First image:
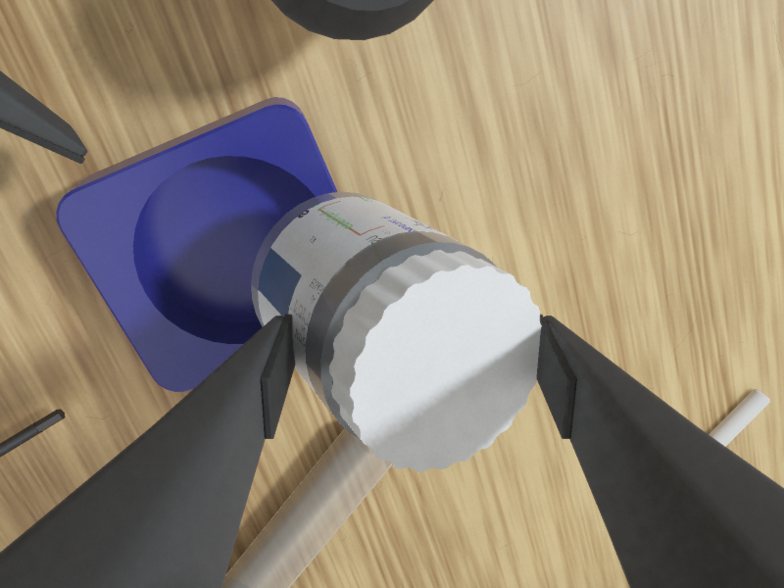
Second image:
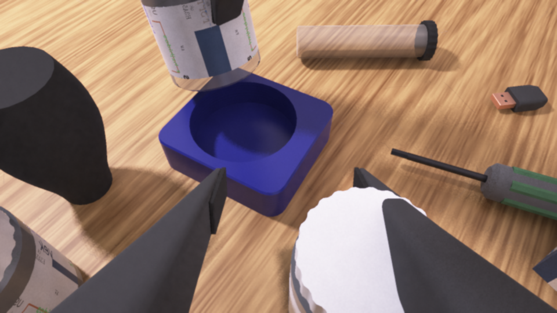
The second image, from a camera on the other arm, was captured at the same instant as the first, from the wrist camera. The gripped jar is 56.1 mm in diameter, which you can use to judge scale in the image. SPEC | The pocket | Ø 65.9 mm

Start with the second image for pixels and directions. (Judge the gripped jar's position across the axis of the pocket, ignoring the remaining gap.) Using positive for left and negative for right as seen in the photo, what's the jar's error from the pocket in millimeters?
+11.4 mm
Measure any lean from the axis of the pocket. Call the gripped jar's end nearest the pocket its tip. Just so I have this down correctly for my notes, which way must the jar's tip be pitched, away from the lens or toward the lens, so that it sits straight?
Away
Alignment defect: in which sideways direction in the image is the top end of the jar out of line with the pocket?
Left
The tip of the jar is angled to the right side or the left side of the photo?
It is angled to the right side.
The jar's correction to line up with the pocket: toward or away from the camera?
Toward
